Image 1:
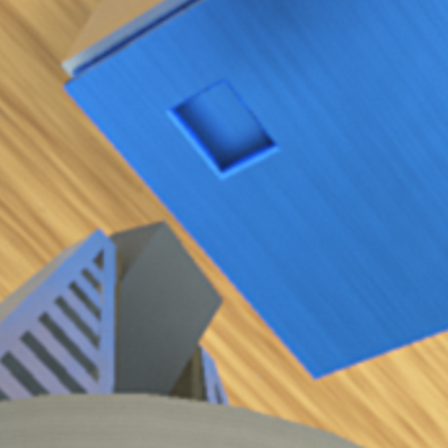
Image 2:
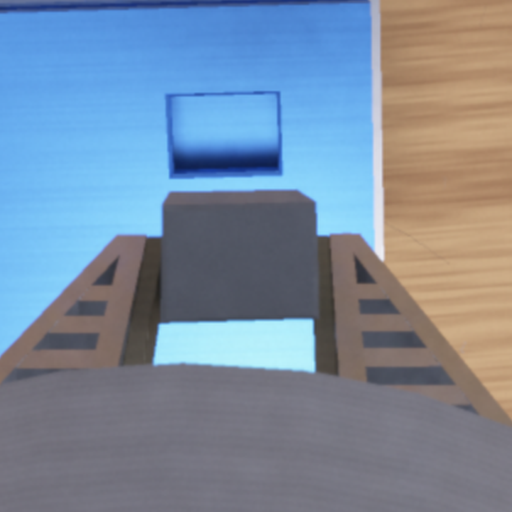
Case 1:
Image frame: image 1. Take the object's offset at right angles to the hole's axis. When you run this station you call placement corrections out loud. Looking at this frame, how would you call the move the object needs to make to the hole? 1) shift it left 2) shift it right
2
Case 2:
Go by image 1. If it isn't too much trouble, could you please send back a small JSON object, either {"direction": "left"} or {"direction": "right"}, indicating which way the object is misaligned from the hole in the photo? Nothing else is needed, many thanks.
{"direction": "left"}
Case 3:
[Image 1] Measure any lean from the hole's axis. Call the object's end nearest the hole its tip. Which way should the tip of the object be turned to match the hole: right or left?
Left
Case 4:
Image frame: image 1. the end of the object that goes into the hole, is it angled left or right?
right
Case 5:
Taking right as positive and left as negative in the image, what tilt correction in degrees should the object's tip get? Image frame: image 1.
-15°
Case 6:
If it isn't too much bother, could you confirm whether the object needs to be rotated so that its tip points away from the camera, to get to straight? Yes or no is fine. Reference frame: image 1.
Yes
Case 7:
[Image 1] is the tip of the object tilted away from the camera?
no
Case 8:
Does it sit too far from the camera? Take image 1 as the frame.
No.
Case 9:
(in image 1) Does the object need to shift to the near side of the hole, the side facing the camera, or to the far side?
far
